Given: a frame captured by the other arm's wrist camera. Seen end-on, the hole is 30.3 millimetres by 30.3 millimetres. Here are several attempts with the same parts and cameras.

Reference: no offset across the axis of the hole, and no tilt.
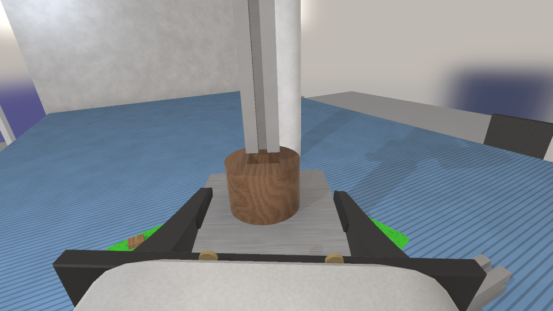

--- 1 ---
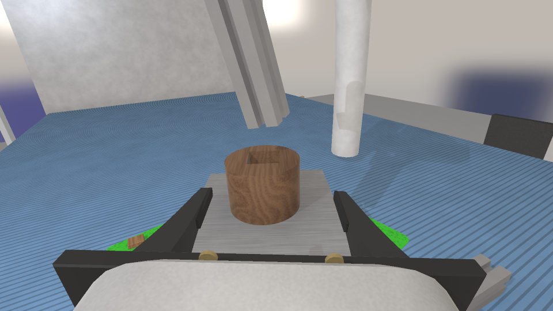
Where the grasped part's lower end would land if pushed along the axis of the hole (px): [271, 155]
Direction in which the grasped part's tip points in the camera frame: [0.26, 0.86, 0.43]
